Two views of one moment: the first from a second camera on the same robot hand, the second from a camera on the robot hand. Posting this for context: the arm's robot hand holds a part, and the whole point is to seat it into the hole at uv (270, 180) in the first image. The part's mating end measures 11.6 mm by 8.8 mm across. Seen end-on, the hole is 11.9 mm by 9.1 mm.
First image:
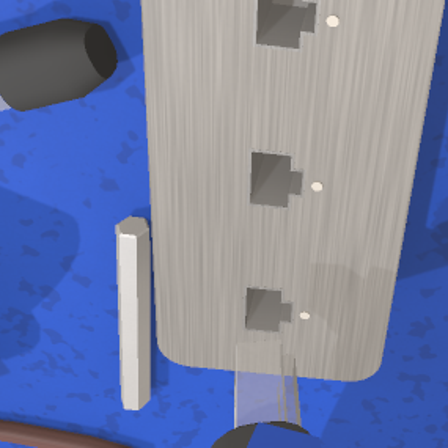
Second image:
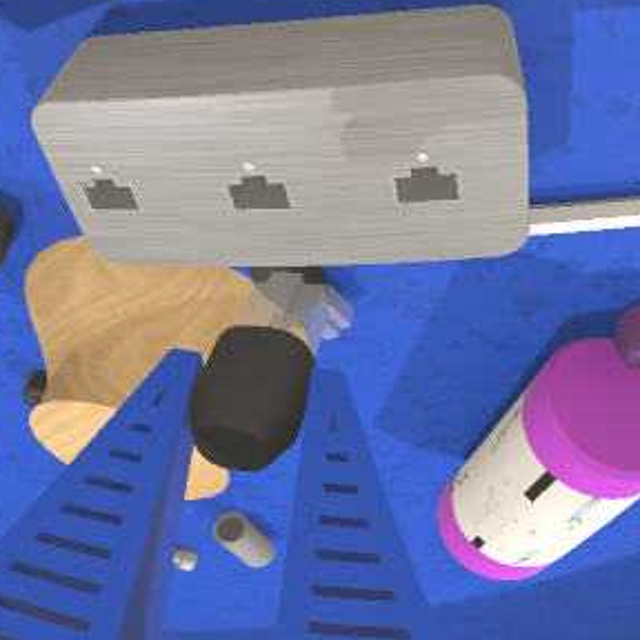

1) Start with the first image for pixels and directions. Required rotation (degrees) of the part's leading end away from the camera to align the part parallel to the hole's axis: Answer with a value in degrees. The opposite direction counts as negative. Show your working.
Leading end at (257,367)
10 mm back along its center line: (259,425)
If it were straight, that would be at (243,428)
The difference has a component of 4.6 px closer to the camera
At about 4.4 px/mm, that's 4.6 / 4.4 = 1.0 mm
Its tail end leans asin(1.0 / 10) = 6° that way, so its leading end points farther from the camera
=> -6

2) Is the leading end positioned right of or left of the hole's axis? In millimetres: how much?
right, 5.3 mm

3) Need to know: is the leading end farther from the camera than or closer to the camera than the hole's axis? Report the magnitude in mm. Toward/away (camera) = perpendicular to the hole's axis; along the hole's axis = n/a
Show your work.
The first image: leading end at (257,367), hole at (270,180)
The second image: leading end at (293,297), hole at (259,196)
Let g be the gap along the axis, d the offset away from the first image's camera, and s the offset to the right in the first image
s ≈ 5.3 mm
In the first image it looks 27.8 mm out along the axis: 0.65 g + 0.76 d - 0.02 s = 27.8
In the second image it looks 15.1 mm out along the axis: 0.71 g - 0.2 d - 0.68 s = 15.1
Solving: g = 29.6 mm, d = 11.4 mm
=> farther, 11.4 mm

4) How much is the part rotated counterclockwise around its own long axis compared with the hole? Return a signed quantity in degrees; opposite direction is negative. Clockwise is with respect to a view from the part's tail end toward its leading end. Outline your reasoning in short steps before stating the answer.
Across its leading end, its midline runs from (227,370) to (286,365)
Matched to the hole, that would run from (227,370) to (286,365)
So it's rolled about 0°
=> 0

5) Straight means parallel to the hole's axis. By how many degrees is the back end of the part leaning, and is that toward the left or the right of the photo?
12°, toward the right.

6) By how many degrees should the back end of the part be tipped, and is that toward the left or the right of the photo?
12°, toward the left.

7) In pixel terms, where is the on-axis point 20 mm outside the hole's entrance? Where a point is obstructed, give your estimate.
(247,262)

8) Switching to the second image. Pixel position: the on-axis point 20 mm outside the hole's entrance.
(239,270)

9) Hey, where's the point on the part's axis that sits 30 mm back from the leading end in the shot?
(238,429)

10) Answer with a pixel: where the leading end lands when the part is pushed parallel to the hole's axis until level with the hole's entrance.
(314,181)

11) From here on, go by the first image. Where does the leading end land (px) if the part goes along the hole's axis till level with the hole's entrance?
(287,232)
